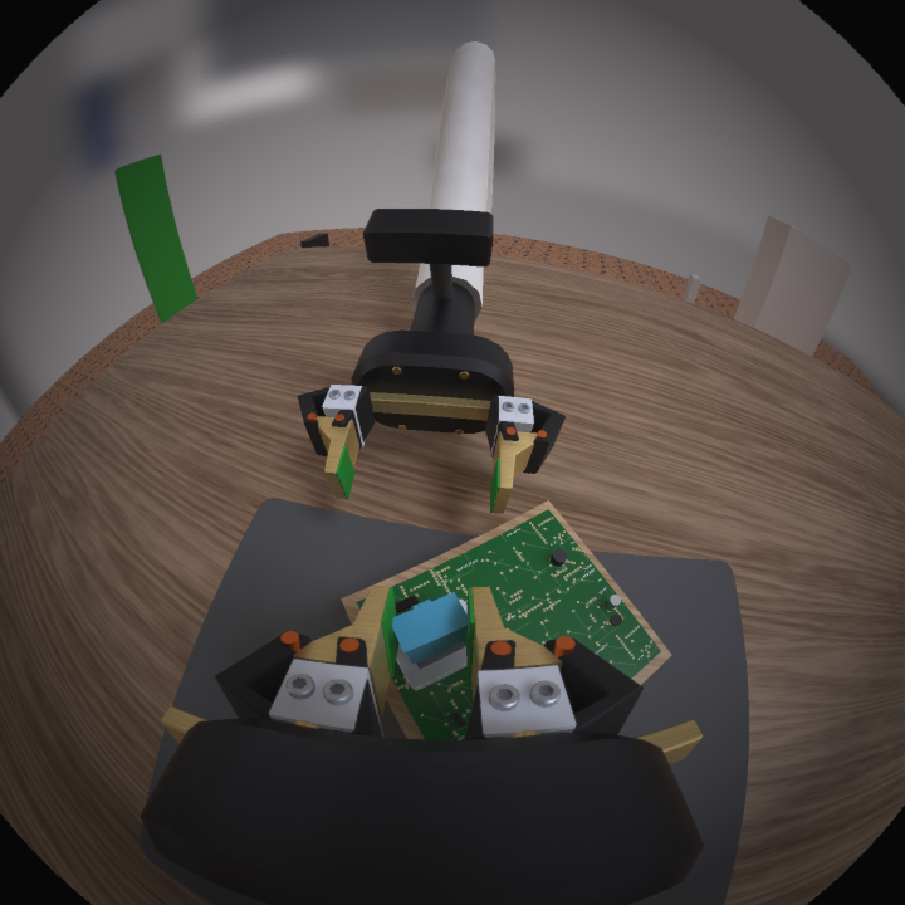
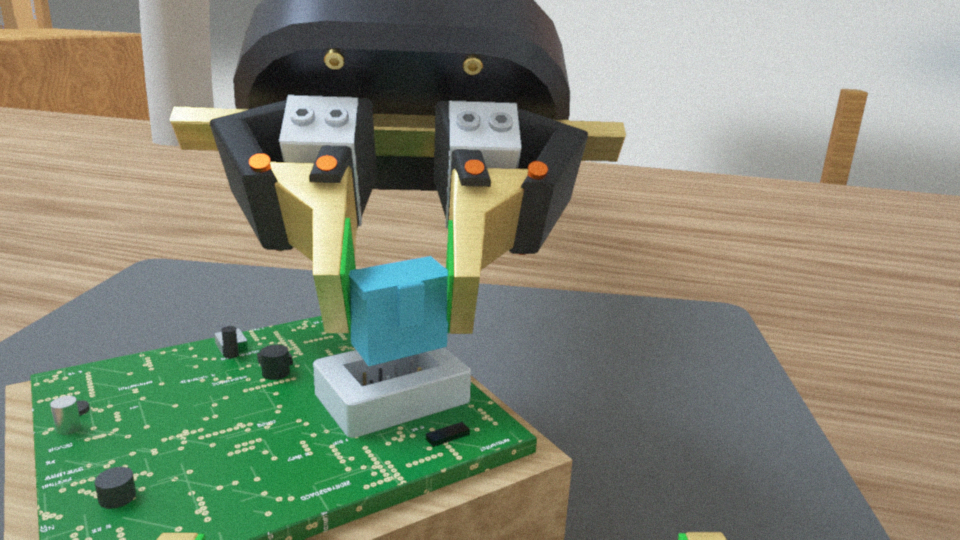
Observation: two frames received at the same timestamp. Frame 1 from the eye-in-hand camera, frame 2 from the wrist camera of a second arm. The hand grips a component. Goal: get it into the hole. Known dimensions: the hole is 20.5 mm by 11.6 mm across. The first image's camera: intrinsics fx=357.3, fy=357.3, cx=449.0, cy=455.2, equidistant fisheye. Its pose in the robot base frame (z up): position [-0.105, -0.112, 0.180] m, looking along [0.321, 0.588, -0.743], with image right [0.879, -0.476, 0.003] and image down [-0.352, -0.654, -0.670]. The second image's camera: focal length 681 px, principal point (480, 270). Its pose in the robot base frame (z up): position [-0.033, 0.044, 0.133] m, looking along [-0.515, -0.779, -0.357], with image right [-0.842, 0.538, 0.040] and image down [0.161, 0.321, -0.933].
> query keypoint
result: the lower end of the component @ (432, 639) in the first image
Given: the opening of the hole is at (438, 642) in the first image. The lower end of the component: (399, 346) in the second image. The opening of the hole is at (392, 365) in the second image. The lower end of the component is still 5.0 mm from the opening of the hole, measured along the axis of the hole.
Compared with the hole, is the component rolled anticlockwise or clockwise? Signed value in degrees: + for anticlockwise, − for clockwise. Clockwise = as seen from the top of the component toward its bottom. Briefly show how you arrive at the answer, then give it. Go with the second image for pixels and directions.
Across its bottom, its midline runs from (359, 355) to (436, 337)
Matched to the hole, that would run from (360, 356) to (435, 336)
So it's rolled about 2° clockwise
Answer: -2
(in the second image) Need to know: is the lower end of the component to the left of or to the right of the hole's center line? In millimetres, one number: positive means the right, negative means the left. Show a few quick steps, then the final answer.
Bottom at (399, 346), hole at (392, 365)
Gap along the axis ≈ 5.0 mm
Pushed straight in, it lands at (399, 364)
Its miss has a component of 7.3 px to the right
Scale that way ≈ 4.21 px/mm
Offset = 7.3 / 4.21 = 1.7 mm
Answer: 1.7
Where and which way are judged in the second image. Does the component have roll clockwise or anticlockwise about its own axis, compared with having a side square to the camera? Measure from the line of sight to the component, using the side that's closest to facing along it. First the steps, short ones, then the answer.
Across its bottom, its midline runs from (359, 355) to (436, 337)
Square to the camera, that would run from (356, 346) to (441, 345)
So it's rolled about 24° anticlockwise
Answer: anticlockwise
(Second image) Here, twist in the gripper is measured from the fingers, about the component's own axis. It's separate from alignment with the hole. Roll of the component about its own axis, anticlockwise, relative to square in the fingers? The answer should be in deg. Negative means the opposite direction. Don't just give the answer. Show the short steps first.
Across its bottom, its midline runs from (359, 355) to (436, 337)
Square in the fingers, that would run from (357, 345) to (441, 346)
So it's rolled about 26° anticlockwise
Answer: 26
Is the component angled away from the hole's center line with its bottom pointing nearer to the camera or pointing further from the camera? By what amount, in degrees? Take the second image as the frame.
further, 4°
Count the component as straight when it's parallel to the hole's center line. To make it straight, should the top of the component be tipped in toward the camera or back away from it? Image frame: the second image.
It should be tipped 4 degrees back away from the camera.
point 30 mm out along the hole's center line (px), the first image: (435, 620)
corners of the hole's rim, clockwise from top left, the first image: (404, 641), (456, 616), (472, 643), (419, 669)
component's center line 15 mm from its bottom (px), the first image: (430, 626)
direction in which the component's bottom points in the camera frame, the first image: [0.00, 0.72, 0.70]
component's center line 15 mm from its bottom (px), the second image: (399, 289)
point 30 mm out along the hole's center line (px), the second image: (391, 246)
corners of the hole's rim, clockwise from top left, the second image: (342, 364), (418, 345), (441, 365), (362, 386)
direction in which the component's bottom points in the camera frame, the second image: [-0.05, 0.91, 0.41]
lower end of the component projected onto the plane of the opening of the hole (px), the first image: (433, 642)
